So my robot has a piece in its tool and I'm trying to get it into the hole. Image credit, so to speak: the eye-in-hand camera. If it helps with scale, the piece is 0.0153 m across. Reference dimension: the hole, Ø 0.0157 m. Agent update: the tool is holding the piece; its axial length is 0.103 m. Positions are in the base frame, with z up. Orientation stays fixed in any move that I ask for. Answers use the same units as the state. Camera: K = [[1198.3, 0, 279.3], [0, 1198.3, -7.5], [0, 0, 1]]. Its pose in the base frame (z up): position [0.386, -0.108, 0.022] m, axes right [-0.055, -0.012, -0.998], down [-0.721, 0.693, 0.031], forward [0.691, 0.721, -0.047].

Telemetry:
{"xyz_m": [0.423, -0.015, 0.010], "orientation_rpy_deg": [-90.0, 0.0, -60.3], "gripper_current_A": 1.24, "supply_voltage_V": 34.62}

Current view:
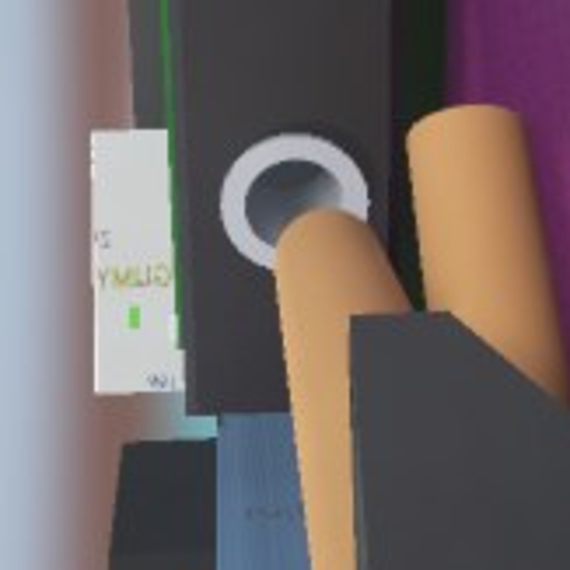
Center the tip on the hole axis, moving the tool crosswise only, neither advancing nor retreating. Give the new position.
[0.423, -0.015, 0.014]
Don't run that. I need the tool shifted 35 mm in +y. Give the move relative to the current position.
[0.000, 0.035, 0.000]
